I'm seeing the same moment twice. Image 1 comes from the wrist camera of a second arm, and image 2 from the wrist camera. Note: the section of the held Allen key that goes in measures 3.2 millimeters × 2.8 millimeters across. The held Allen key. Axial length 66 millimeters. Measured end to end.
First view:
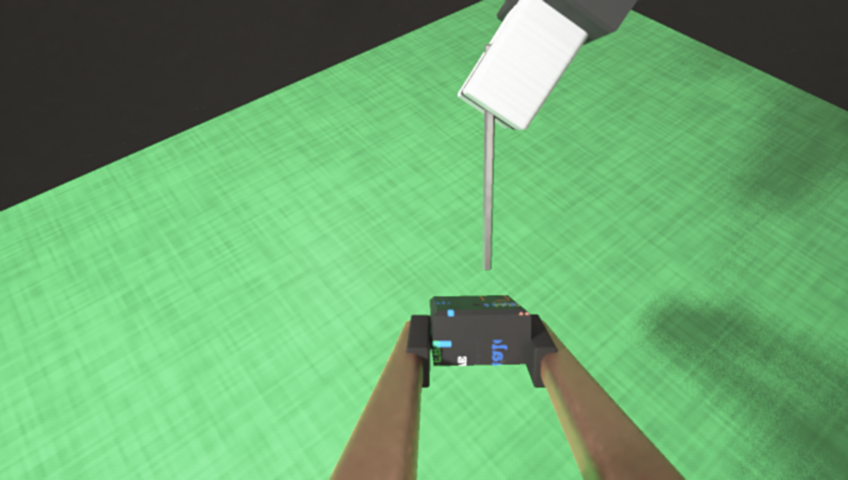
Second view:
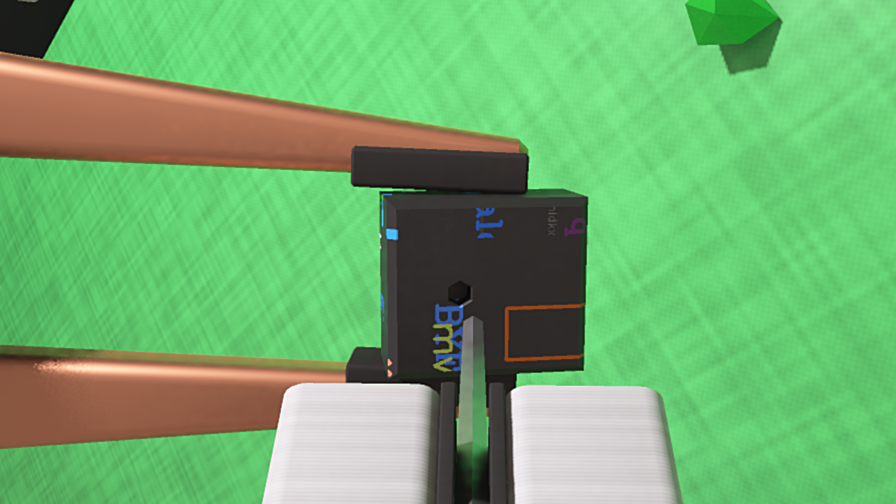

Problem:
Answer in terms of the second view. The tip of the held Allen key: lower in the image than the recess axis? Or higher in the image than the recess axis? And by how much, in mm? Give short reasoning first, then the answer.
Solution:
Tip at [473, 326], recess at [460, 294]
Gap along the axis ≈ 10.8 mm
Pushed straight in, it lands at [460, 309]
Its miss has a component of 15.8 px down in the image
Scale that way ≈ 6.31 px/mm
Offset = 15.8 / 6.31 = 2.5 mm
Answer: 2.5 mm lower
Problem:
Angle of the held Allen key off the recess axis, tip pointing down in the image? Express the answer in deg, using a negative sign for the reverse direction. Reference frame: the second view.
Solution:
0
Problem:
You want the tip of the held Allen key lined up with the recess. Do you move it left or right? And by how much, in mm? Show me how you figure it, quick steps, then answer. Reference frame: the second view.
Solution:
Tip at [473, 326], recess at [460, 294]
Gap along the axis ≈ 10.8 mm
Pushed straight in, it lands at [460, 309]
Its miss has a component of 0.6 px right
Scale that way ≈ 6.37 px/mm
Offset = 0.6 / 6.37 = 0.1 mm
Answer: 0.1 mm left
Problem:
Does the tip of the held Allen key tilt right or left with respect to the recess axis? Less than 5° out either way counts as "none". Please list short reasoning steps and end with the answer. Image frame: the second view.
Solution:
Tip at [473, 326]
50 mm back along its center line: [472, 464]
If it were straight, that would be at [572, 460]
The difference has a component of 97.8 px left
At about 11.02 px/mm, that's 97.8 / 11.02 = 8.9 mm
Its tail end leans asin(8.9 / 50) = 10° that way, so its tip points right
Answer: right
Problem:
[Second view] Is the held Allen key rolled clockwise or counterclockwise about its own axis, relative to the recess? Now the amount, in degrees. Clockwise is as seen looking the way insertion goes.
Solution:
0°
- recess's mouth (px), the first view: [479, 304]
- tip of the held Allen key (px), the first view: [486, 269]
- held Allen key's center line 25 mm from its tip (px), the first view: [488, 188]
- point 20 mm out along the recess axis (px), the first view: [478, 239]
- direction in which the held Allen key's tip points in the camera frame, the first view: [0.01, 0.98, 0.22]
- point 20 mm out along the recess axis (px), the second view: [484, 324]
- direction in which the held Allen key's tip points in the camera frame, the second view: [0.03, -0.16, 0.99]
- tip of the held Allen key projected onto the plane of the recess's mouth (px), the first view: [487, 304]
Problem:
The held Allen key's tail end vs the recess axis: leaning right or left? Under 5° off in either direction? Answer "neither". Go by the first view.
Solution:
neither
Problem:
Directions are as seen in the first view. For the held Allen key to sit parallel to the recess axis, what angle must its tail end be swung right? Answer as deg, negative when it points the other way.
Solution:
-1
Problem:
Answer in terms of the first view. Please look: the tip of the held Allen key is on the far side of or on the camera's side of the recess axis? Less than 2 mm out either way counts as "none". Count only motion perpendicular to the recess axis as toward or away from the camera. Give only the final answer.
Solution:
none
